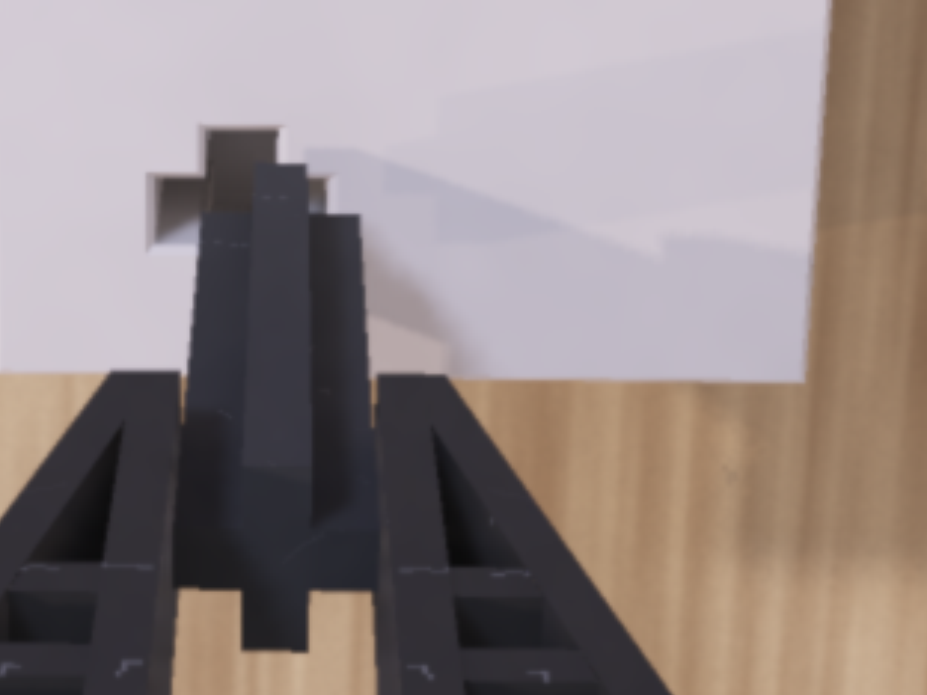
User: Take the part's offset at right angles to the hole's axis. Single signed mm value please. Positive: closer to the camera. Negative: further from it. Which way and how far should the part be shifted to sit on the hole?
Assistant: -0.9
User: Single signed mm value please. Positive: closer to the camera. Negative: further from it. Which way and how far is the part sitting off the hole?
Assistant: 0.9
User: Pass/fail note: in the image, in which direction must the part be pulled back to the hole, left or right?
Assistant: Left
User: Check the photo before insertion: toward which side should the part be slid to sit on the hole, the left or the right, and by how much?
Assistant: The left, 2.6 mm
